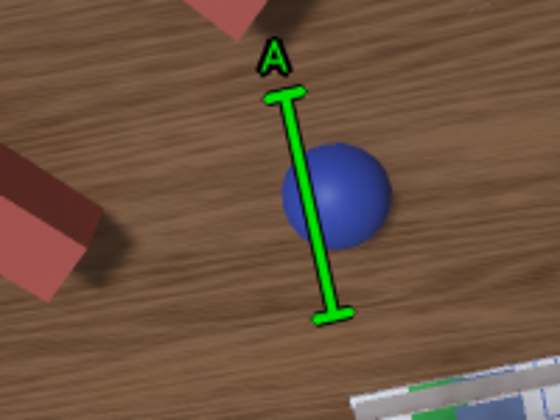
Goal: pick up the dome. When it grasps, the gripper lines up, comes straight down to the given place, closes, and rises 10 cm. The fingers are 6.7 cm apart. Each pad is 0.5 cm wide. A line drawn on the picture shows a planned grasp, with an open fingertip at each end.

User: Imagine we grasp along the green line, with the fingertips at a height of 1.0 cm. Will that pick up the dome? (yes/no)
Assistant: no
